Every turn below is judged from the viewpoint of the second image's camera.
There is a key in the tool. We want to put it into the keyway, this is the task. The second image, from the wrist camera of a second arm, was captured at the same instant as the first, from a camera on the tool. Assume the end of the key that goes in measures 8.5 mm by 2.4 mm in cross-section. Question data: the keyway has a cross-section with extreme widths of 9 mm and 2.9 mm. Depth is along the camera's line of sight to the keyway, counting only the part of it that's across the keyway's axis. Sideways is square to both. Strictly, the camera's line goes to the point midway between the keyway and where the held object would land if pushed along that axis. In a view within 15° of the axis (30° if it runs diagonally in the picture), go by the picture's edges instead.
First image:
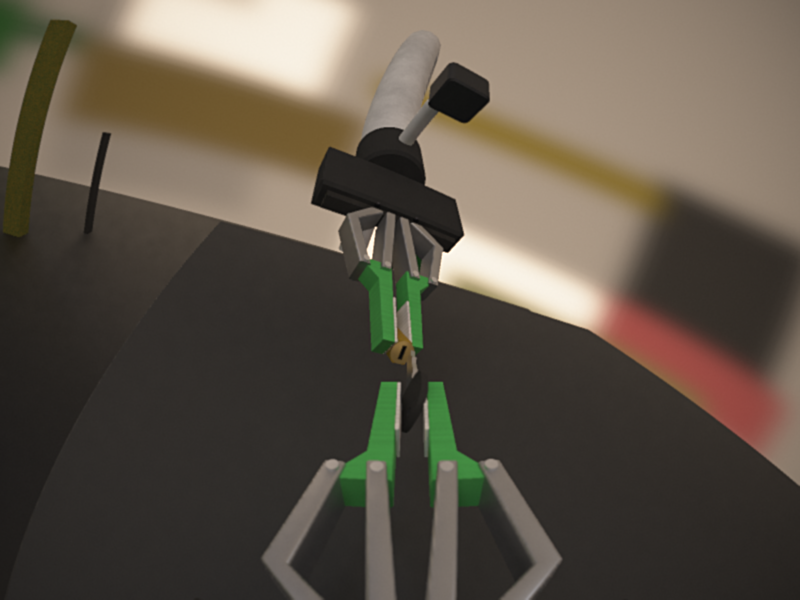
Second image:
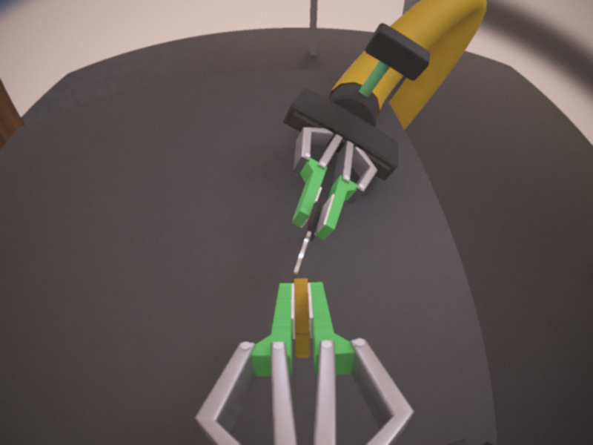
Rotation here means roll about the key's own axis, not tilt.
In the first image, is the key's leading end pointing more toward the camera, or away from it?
Away

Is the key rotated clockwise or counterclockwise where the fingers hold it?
Counterclockwise

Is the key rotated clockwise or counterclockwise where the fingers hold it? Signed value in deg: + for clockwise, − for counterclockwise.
-24.7
